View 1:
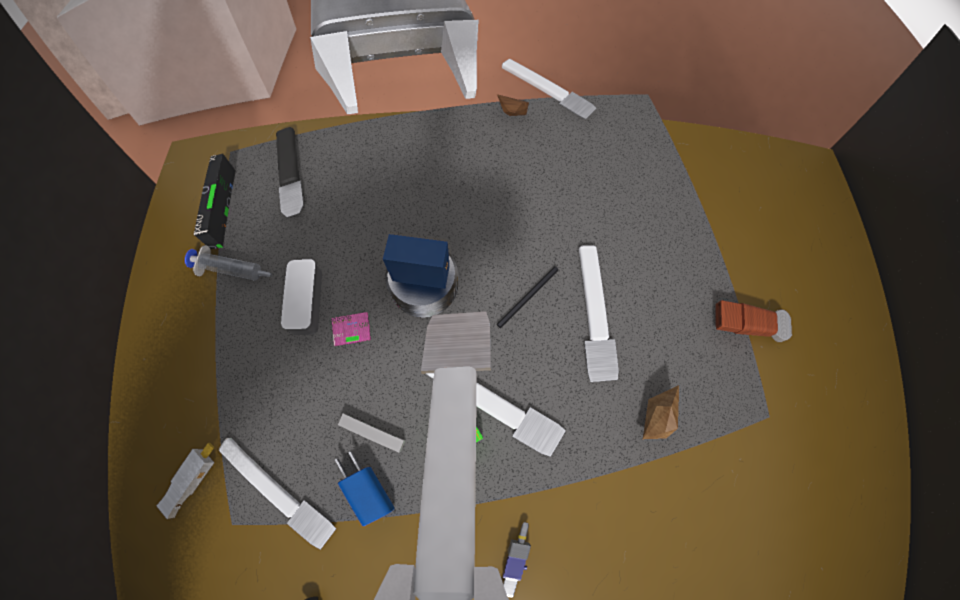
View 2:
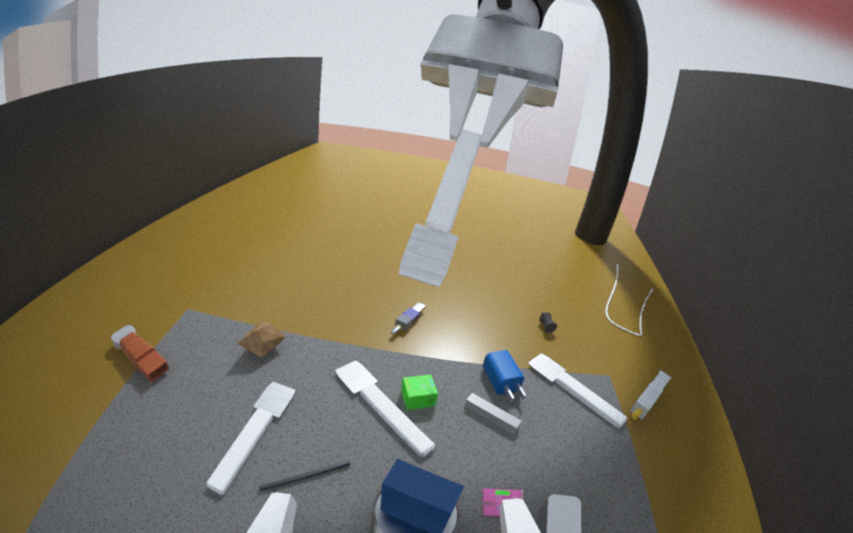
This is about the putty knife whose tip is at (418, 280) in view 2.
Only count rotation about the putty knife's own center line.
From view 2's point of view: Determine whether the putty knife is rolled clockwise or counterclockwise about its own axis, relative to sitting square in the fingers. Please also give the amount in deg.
Clockwise, 5°
